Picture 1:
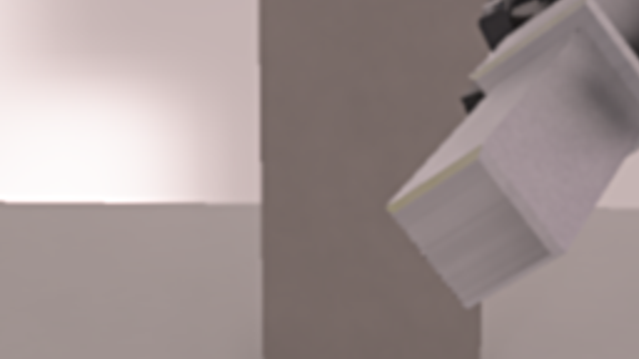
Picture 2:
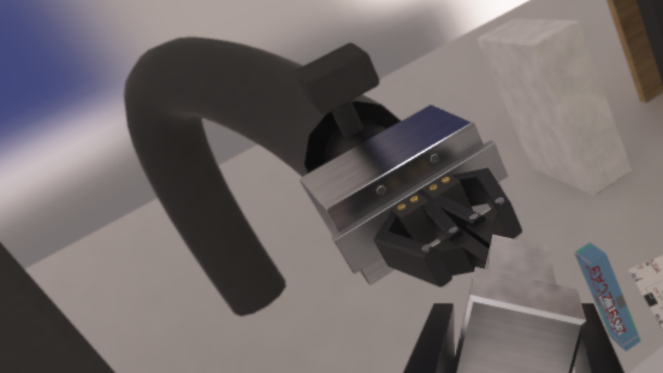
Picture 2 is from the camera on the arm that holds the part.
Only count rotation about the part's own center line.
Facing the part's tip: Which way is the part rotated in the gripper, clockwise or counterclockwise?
Counterclockwise
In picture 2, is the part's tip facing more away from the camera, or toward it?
Away
